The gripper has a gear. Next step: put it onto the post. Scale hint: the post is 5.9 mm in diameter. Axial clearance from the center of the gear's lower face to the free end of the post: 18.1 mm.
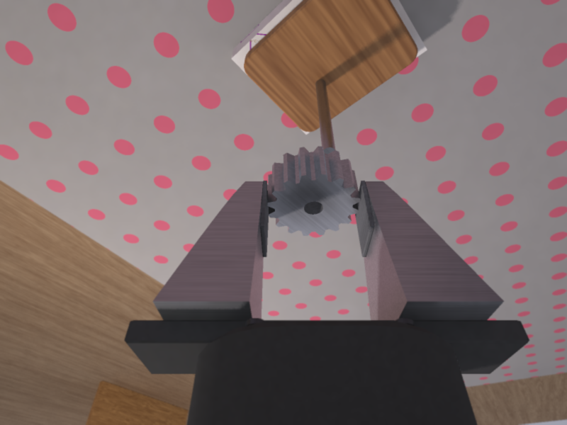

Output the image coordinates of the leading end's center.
x=311, y=180

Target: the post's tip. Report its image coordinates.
x=329, y=152

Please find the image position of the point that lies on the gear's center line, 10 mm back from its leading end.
x=312, y=198

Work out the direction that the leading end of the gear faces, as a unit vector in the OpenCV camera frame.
[-0.02, -0.76, 0.64]

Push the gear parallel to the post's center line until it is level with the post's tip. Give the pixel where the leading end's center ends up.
x=309, y=152

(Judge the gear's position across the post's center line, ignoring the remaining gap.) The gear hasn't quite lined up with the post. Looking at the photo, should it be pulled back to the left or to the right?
It should be pulled back to the right.

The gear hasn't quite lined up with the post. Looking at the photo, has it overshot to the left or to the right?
It has overshot to the left.

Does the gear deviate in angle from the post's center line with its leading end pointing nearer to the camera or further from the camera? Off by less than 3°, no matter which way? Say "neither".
neither
